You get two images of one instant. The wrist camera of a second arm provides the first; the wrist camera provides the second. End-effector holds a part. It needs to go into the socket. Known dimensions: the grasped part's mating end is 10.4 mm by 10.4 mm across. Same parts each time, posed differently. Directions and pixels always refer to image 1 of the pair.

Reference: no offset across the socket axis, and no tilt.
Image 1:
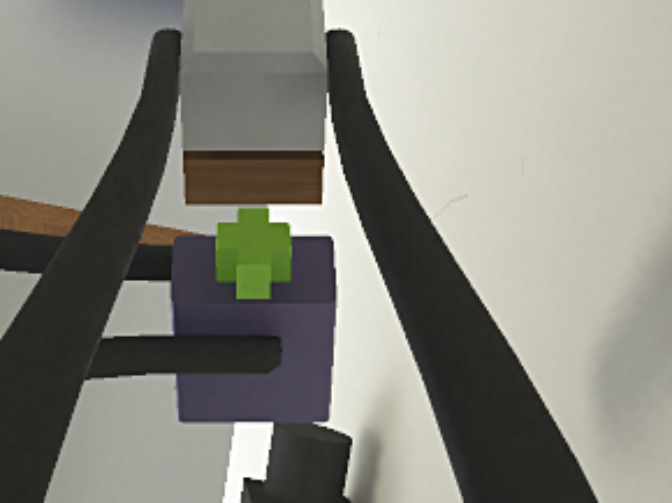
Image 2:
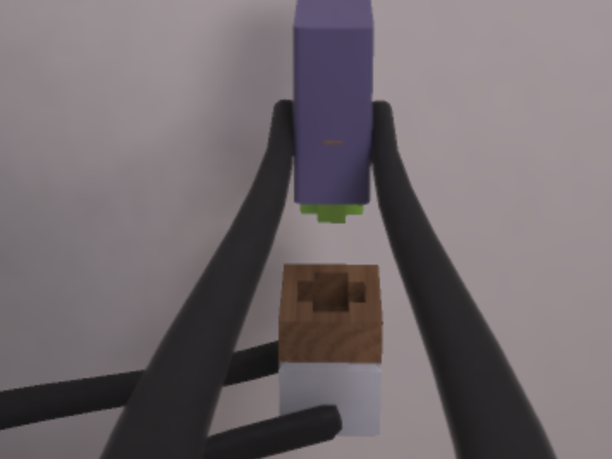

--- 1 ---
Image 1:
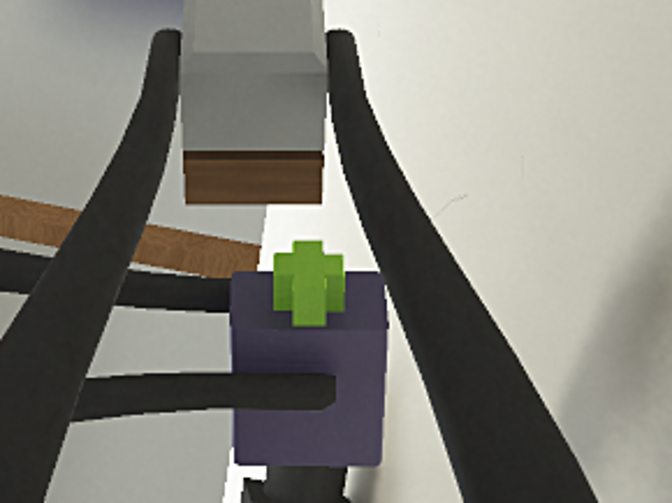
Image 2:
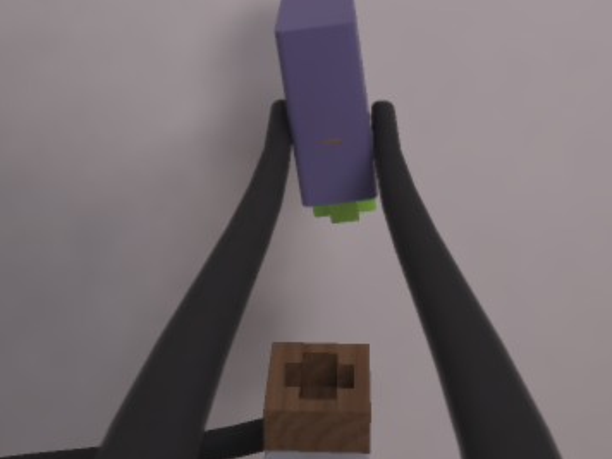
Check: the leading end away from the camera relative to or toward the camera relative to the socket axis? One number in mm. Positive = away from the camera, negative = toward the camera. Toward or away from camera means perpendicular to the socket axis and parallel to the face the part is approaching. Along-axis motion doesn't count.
+4.2
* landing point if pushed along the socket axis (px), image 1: (313, 131)

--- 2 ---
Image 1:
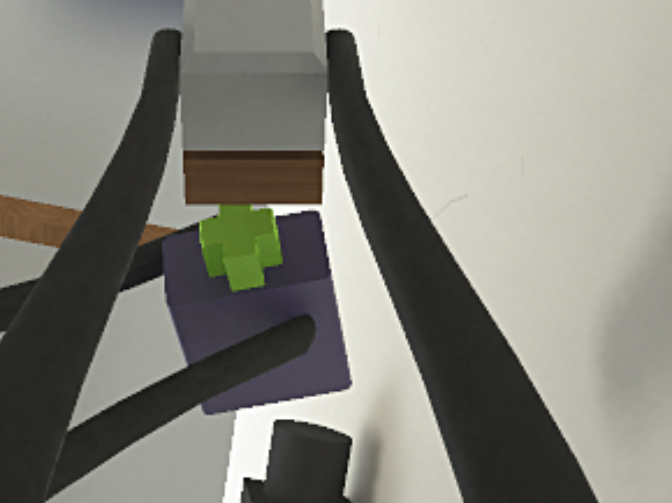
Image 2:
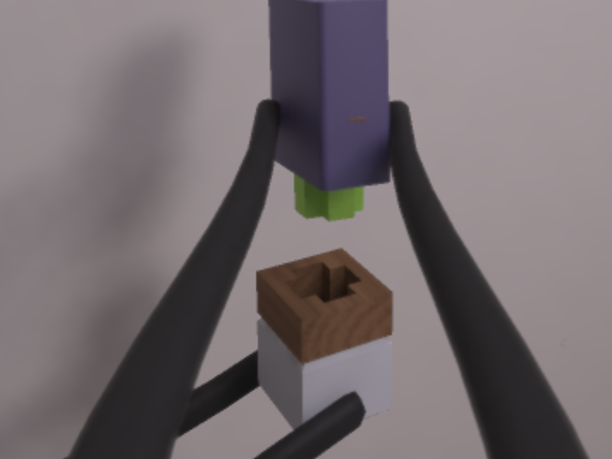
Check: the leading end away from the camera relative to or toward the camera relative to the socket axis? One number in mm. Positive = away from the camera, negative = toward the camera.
-0.1
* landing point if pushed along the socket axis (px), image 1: (236, 154)
